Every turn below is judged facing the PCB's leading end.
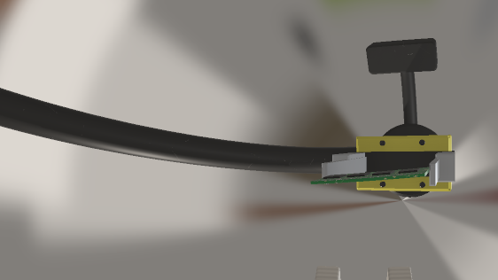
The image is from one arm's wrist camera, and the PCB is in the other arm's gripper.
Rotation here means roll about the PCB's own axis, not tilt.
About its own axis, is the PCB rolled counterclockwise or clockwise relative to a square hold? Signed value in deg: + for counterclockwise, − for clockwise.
+5
